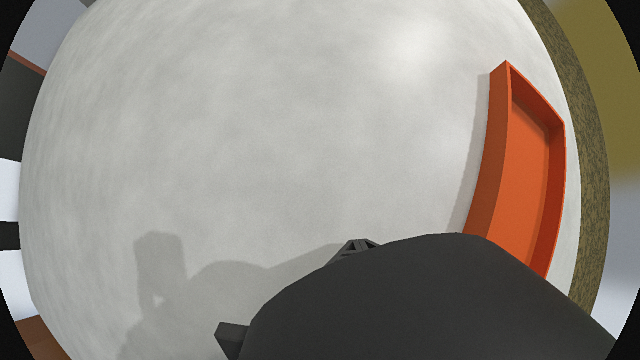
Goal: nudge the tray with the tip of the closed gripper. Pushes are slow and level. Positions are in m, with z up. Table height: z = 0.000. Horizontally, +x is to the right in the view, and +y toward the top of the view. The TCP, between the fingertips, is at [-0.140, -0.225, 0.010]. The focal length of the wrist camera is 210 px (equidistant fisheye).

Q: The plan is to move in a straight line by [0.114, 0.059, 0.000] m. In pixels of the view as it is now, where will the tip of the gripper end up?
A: [507, 144]

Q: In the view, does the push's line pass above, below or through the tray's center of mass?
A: Above it

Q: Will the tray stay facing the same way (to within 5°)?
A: No
